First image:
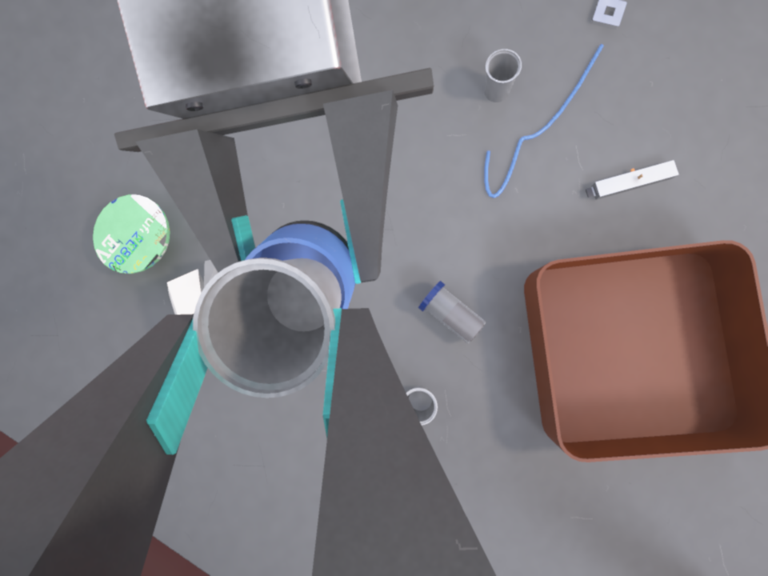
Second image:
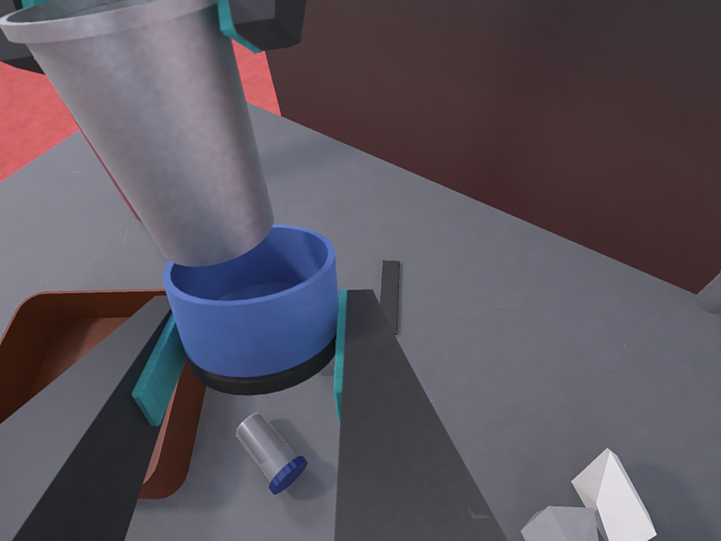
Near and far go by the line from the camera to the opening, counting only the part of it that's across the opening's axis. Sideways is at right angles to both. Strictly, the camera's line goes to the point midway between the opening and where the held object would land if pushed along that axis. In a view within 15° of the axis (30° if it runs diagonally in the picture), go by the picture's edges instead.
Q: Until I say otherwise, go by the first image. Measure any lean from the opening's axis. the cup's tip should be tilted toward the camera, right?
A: yes

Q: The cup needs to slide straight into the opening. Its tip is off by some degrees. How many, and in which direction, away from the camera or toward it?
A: 12 degrees, away from the camera.

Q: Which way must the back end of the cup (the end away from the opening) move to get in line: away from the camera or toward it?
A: Away from the camera

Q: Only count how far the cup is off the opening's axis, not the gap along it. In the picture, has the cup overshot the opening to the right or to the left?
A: It has overshot to the right.

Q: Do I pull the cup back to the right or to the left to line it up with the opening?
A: left

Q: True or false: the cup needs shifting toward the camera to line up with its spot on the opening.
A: False
